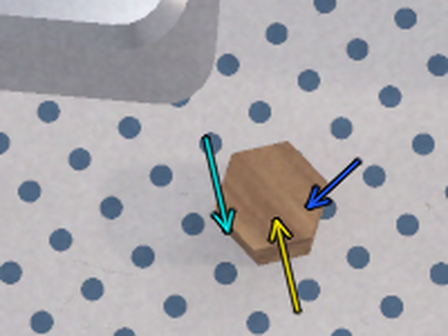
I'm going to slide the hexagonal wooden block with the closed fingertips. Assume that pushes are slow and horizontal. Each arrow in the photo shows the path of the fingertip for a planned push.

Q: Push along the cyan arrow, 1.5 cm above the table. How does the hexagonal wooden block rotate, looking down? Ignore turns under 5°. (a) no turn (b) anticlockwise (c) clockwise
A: b
